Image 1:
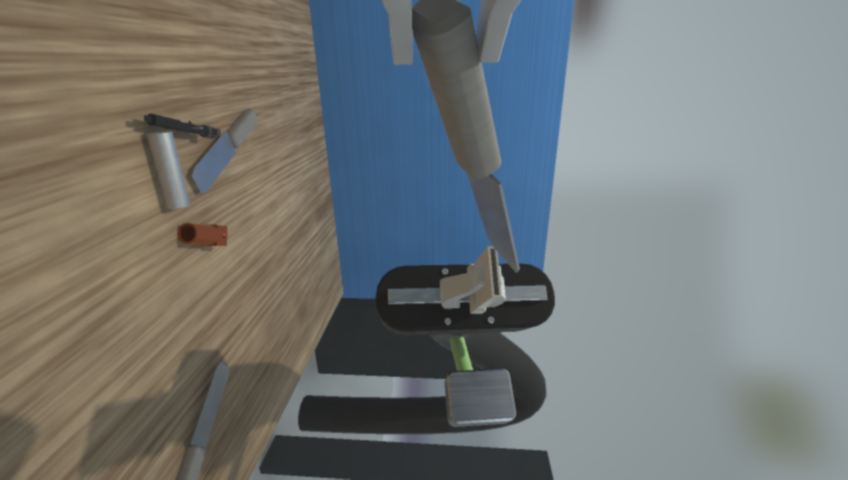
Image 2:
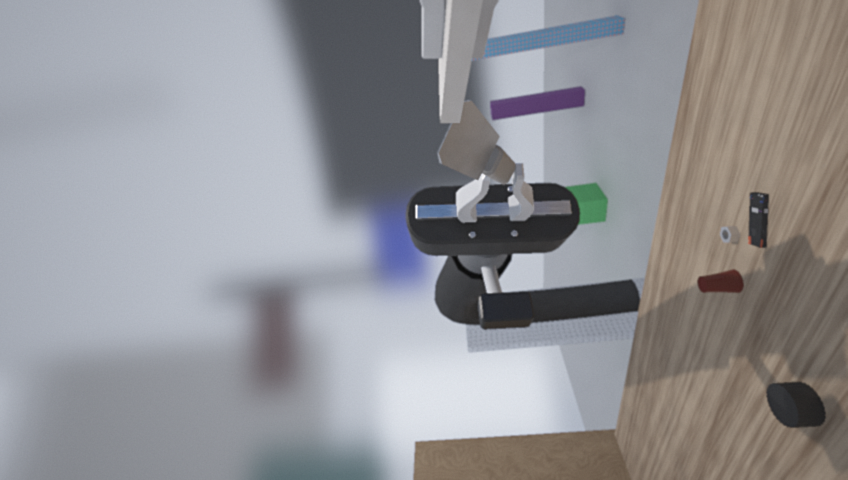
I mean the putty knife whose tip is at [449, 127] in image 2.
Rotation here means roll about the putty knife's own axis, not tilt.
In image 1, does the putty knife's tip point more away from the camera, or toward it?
away

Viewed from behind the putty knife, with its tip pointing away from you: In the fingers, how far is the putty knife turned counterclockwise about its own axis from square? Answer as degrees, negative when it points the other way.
+28

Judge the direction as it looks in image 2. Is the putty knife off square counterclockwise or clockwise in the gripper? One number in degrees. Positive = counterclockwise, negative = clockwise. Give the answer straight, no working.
-28
